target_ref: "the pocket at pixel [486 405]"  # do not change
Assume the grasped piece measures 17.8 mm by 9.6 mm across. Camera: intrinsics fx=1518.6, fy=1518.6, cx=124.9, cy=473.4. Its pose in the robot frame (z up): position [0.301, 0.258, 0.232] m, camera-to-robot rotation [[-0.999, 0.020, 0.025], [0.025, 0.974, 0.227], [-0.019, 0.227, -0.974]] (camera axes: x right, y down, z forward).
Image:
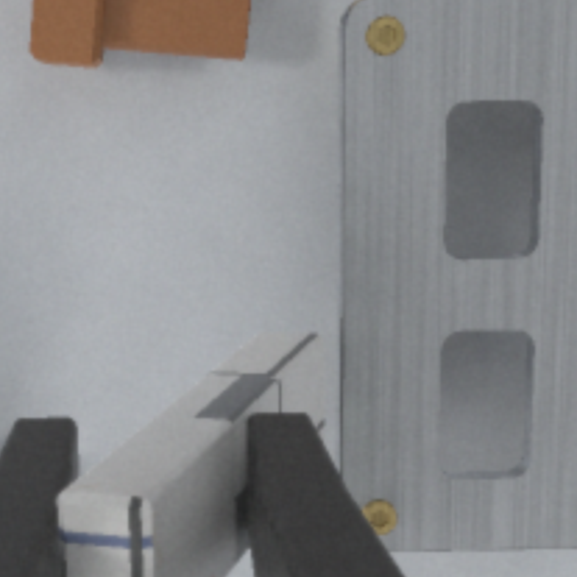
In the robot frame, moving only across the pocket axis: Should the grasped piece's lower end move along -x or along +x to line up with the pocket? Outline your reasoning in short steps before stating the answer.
Move right ≈ 27.4 mm, along [-1.00, 0.03, 0.00]
Move toward the bottom of the picture ≈ 1.9 mm, along [0.03, 1.00, 0.00]
x: 27.4 × -1.0 + 1.9 × 0.03 = -27.3 mm
So: -x

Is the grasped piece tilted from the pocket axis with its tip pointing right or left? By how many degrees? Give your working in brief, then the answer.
Tip at (291, 393)
50 mm back along its center line: (176, 510)
If it were straight, that would be at (332, 476)
The difference has a component of 153.4 px left
At about 9.26 px/mm, that's 153.4 / 9.26 = 16.6 mm
Its tail end leans asin(16.6 / 50) = 19° that way, so its tip points right
So: right, 19 degrees

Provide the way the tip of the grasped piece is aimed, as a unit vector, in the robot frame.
[-0.33, -0.08, -0.94]

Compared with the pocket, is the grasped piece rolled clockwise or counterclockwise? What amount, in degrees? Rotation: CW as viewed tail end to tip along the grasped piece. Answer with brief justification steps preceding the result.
Across its tip, its midline runs from (265, 392) to (318, 395)
Matched to the pocket, that would run from (265, 392) to (318, 395)
So it's rolled about 0°
So: 0 degrees

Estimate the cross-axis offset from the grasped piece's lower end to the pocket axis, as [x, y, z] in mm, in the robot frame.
[-27.3, 2.6, 0.0]

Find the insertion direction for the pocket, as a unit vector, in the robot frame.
[0.00, 0.00, -1.00]

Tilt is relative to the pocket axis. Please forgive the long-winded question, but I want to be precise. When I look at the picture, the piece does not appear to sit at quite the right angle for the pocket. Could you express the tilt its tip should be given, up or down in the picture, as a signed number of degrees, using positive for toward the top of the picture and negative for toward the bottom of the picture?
-5°

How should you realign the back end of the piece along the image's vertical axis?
Tilt it up

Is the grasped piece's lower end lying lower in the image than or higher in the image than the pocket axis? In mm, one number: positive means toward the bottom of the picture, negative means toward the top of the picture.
-1.9
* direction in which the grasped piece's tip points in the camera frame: [0.35, -0.30, 0.89]
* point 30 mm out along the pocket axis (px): (538, 451)
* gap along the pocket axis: 2.1 mm
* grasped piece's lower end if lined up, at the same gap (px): (489, 408)
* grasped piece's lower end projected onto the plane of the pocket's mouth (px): (290, 391)
